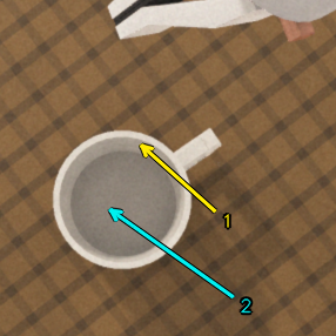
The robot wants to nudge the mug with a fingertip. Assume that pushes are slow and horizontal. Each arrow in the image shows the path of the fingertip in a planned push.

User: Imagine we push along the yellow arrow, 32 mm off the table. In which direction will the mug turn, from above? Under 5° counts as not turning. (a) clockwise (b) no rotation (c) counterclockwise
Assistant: c
